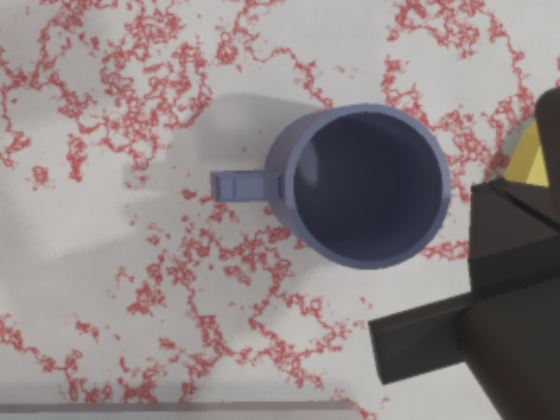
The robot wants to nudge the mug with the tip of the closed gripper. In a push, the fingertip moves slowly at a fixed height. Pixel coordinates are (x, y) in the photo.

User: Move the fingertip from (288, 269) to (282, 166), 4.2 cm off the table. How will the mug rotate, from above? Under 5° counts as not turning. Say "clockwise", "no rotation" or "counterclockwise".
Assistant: clockwise
